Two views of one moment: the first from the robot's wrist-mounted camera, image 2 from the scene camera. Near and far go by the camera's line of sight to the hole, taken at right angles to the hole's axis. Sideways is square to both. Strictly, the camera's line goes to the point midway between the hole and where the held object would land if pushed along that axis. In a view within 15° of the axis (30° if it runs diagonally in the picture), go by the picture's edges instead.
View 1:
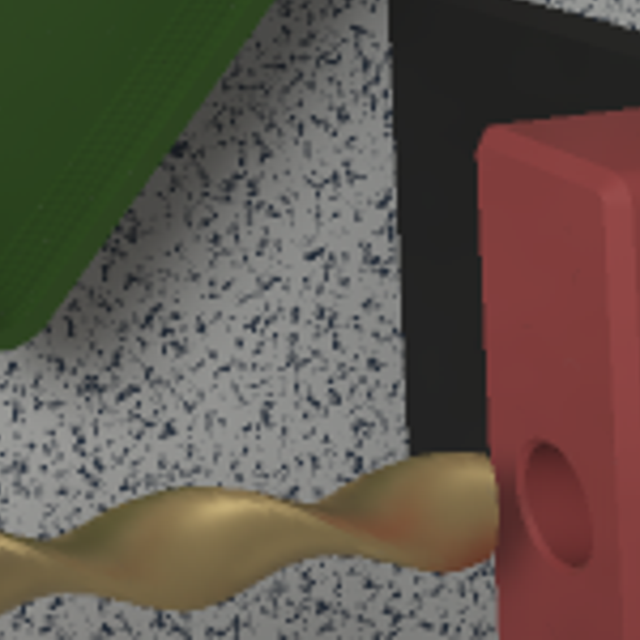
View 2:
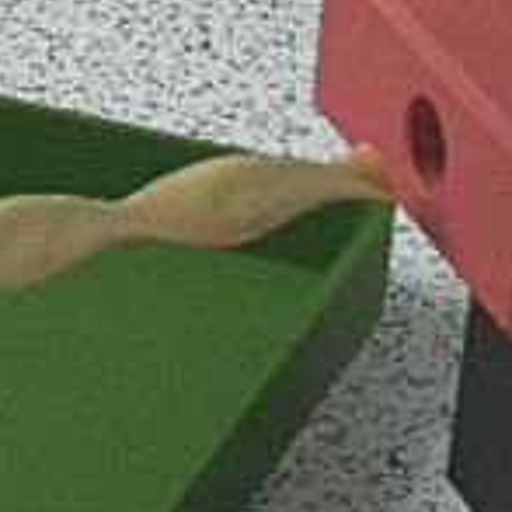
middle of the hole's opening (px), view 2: (423, 146)
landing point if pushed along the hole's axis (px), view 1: (537, 497)
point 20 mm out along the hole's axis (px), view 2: (262, 167)
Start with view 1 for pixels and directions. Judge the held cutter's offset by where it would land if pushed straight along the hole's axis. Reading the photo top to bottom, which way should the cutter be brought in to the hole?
Toward the bottom
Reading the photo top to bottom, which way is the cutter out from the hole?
Toward the top
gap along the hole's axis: 0.006 m
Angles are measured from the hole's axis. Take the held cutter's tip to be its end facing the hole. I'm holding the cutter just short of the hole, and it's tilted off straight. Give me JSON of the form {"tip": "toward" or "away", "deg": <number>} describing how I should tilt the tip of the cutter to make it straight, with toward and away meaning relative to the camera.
{"tip": "away", "deg": 3.4}
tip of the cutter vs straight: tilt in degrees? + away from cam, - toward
-3.4°
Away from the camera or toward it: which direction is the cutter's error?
Away from the camera.
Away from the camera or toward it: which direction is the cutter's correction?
Toward the camera.
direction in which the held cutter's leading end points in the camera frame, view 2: [0.97, -0.20, 0.14]
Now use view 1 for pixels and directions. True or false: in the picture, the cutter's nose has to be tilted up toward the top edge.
True
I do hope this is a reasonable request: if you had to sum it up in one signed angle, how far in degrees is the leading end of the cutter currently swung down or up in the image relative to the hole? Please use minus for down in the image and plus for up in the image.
-1.8°
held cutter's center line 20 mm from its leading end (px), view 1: (290, 533)
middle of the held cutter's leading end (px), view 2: (376, 172)
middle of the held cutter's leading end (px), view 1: (485, 506)
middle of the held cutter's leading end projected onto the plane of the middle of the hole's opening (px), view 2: (422, 166)
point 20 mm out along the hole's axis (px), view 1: (365, 539)
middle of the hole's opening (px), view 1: (553, 505)
